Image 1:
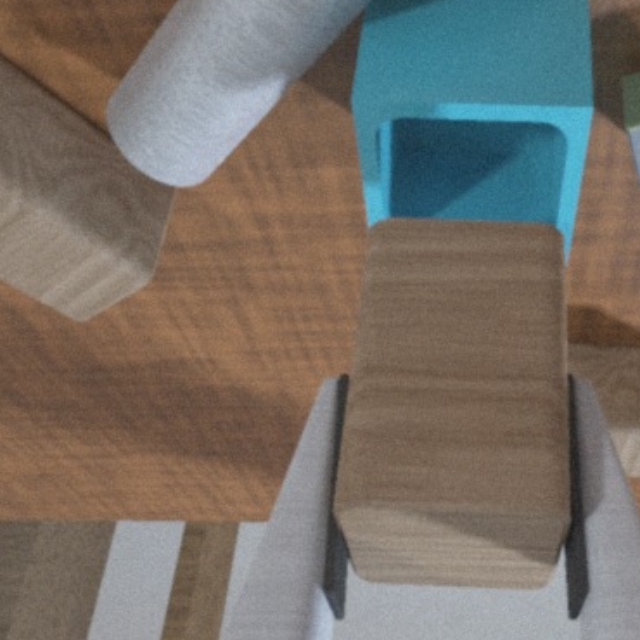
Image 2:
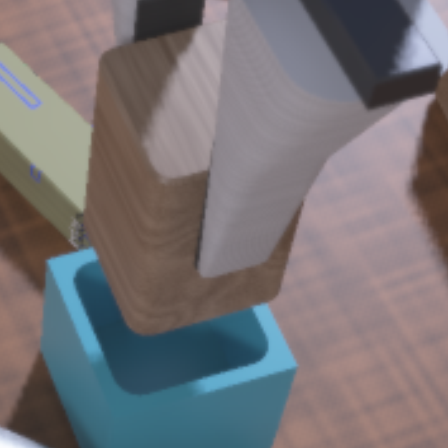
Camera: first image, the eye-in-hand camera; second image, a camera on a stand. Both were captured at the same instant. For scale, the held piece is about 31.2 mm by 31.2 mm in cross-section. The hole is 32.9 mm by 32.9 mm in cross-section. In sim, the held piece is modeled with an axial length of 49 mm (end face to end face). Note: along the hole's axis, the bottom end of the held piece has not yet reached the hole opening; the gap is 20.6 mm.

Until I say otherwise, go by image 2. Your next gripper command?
It's lined up and straight, so guide it straight in.
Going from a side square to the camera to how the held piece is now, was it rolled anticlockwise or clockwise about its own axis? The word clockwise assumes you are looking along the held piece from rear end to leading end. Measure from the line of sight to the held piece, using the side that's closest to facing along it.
Anticlockwise
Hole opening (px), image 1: (470, 192)
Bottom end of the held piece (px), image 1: (466, 280)
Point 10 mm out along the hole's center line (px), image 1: (468, 234)
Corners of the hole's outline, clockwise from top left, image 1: (372, 116), (571, 122), (552, 255), (387, 249)
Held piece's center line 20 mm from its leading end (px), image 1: (460, 380)
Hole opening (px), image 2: (169, 311)
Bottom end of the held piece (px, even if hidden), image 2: (179, 255)
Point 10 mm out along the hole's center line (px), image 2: (174, 285)
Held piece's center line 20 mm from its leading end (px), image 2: (190, 195)
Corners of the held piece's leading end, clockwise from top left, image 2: (82, 215), (220, 178), (280, 297), (136, 337)
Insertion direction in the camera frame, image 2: [0.02, 0.58, 0.82]
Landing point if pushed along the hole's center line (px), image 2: (168, 312)
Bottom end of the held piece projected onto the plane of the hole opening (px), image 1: (470, 191)
